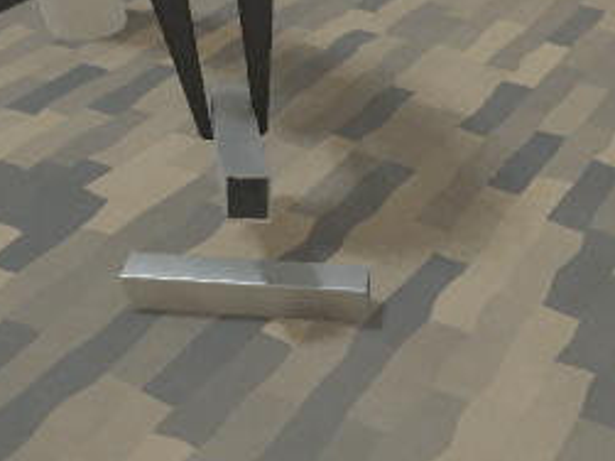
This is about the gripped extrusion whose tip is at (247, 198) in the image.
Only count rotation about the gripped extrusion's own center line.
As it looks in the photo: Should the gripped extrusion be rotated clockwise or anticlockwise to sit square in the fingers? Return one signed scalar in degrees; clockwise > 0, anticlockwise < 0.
-6.9

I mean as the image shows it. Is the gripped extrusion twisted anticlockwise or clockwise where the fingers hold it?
clockwise

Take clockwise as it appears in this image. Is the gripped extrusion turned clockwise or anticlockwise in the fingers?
clockwise
